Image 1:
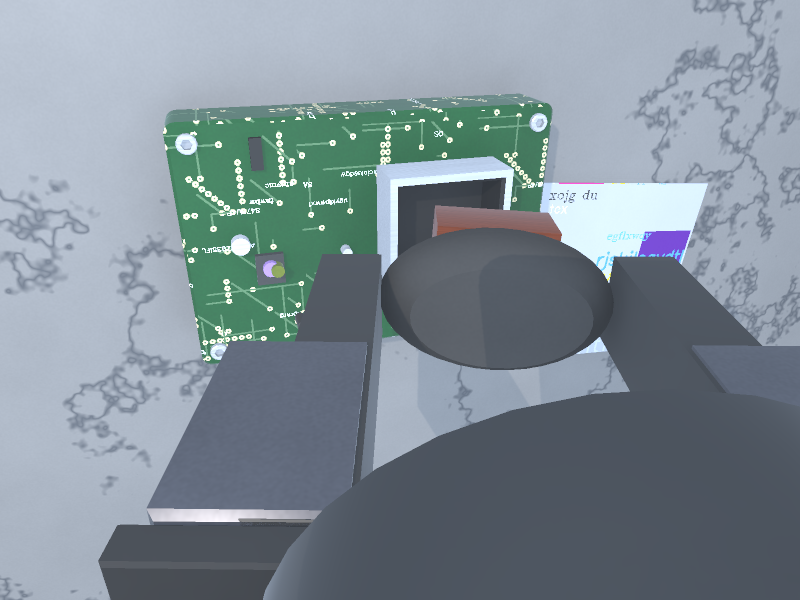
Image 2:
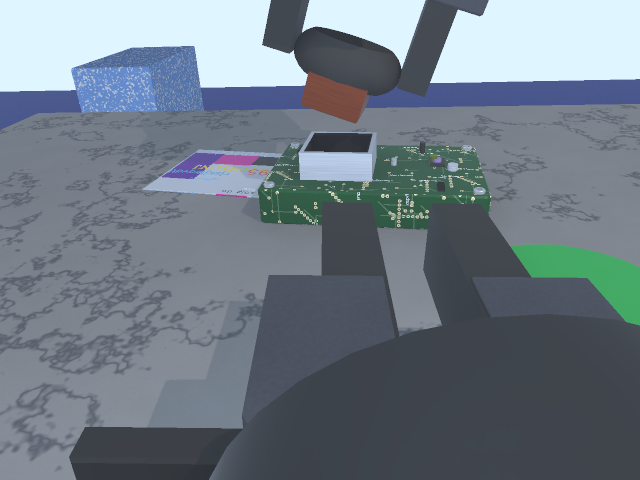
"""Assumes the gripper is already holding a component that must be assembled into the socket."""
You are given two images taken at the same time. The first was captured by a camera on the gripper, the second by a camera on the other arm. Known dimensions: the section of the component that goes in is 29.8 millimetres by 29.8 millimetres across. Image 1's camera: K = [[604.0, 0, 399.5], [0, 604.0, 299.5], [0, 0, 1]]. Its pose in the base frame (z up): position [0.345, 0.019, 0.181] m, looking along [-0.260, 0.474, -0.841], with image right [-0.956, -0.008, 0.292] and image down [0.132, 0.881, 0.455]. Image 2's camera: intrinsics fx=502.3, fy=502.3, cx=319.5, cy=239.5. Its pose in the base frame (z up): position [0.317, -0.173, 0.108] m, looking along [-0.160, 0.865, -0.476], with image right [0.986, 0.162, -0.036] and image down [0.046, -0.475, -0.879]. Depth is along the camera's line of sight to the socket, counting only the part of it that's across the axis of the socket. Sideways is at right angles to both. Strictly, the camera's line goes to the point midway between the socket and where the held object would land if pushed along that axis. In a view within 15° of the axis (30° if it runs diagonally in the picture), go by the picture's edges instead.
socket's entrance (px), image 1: (450, 235)
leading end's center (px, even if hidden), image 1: (484, 259)
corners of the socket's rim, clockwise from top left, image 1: (401, 189), (502, 180), (494, 276), (400, 288)
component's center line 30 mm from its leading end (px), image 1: (498, 311)
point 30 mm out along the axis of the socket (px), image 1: (493, 278)
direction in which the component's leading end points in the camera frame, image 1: [0.01, -0.46, 0.89]
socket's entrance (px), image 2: (339, 142)
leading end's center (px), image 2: (334, 107)
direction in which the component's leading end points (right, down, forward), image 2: [-0.26, 0.82, 0.52]
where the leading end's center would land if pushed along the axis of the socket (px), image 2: (334, 141)
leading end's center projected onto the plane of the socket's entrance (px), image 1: (458, 234)
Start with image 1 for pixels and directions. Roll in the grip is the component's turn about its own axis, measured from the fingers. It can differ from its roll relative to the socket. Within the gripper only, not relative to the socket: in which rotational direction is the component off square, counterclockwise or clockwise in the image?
Clockwise
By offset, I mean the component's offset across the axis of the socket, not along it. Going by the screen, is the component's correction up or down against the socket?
The correction is down on the screen.
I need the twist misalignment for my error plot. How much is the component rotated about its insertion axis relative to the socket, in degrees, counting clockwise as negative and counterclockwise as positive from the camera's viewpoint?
-3°
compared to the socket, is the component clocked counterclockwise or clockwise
clockwise
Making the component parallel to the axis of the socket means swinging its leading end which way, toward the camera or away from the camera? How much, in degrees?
toward, 13 degrees
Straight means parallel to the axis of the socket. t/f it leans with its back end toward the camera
true
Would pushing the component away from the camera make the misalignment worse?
Yes
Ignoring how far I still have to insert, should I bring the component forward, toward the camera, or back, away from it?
I should bring it forward.
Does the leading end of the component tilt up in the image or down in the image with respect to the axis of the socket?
up
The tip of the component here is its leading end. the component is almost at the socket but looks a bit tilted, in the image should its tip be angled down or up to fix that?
its tip should be angled down.
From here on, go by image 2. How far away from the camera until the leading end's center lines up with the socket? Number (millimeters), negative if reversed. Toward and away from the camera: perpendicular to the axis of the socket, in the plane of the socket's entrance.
0
